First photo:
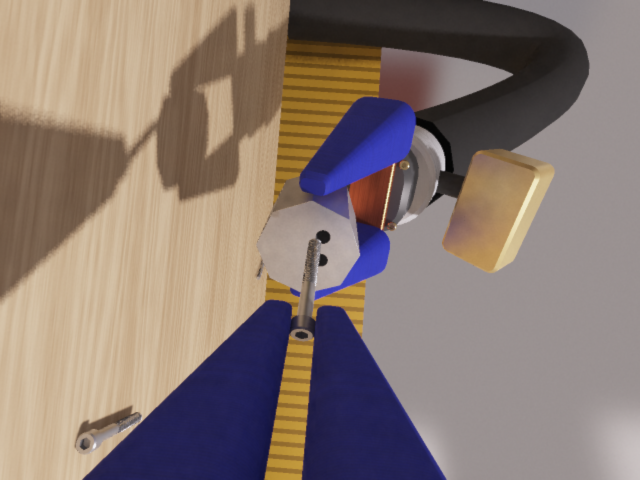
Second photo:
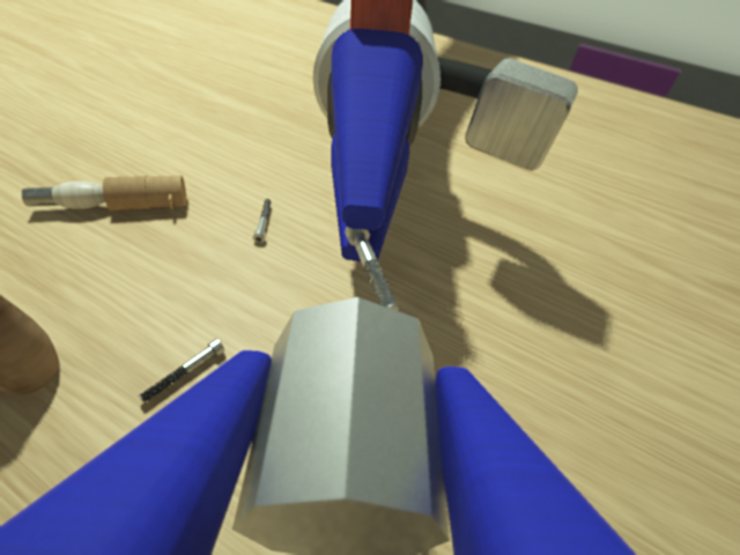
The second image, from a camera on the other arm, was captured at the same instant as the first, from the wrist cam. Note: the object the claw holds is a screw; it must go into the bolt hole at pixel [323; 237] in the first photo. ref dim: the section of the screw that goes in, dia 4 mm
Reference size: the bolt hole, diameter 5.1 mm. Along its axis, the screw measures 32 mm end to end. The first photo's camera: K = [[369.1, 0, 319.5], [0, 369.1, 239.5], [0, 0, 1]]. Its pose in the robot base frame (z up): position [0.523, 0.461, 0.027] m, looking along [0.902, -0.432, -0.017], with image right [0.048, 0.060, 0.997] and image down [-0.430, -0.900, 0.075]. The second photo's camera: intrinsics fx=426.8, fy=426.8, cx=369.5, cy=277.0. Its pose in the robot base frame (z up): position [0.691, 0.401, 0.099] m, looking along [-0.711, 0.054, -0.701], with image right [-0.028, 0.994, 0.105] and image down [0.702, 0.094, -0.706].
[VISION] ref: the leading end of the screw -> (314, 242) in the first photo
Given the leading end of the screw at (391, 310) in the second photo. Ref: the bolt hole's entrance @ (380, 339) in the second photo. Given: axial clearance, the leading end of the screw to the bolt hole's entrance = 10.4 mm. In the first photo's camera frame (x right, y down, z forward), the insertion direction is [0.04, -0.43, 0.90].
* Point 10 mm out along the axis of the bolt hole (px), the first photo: (321, 250)
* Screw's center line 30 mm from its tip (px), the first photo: (302, 327)
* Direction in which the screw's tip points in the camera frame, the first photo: [0.09, -0.69, 0.72]
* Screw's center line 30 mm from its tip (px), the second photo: (357, 234)
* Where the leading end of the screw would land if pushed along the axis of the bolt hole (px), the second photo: (391, 346)
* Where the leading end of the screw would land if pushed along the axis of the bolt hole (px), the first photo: (316, 229)

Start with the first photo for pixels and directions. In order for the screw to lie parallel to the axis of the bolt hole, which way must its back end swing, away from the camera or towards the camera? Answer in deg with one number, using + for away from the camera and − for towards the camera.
-18

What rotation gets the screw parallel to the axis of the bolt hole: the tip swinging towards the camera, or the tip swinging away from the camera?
Away

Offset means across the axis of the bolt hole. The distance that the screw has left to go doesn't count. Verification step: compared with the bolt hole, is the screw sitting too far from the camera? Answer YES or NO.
NO

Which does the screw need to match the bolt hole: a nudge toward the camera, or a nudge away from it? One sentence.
It needs a nudge away from the camera.

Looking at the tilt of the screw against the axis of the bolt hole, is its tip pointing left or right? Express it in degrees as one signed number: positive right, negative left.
1

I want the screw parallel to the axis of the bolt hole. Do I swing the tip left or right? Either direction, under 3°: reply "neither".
neither

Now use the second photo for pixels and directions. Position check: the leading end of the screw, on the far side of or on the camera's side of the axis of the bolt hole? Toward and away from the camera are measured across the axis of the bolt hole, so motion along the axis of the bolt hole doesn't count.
Far side
